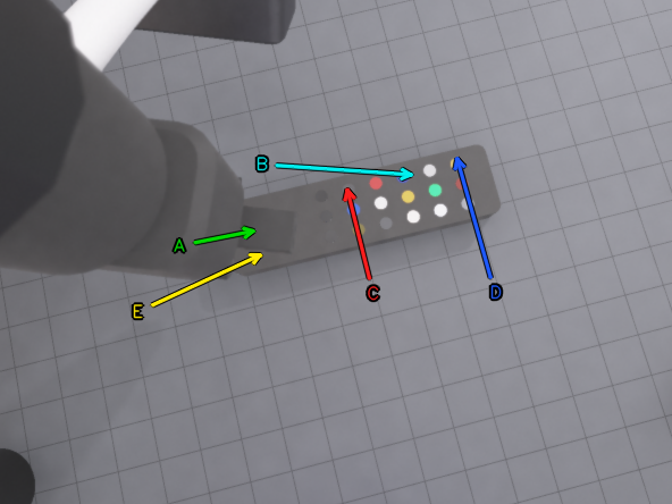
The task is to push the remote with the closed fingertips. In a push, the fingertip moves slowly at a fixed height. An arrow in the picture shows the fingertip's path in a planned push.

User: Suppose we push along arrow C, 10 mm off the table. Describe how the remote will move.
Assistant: It slides, and turns clockwise by about 20° (seen from above).
